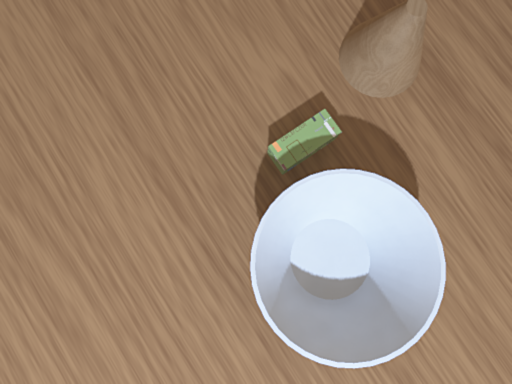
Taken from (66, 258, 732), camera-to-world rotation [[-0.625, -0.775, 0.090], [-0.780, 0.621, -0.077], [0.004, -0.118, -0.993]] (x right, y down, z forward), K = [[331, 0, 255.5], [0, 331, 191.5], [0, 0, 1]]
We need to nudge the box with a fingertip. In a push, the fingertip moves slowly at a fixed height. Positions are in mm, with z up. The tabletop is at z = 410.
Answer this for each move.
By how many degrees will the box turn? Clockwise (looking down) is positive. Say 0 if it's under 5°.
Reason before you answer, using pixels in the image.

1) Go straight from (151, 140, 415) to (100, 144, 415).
Center of mass: (303, 142)
Path: (293, 90) to (322, 131)
Looking along the push, its line passes 25 mm left of the center of mass.
Pushing on the left turns it clockwise.
Answer: 27
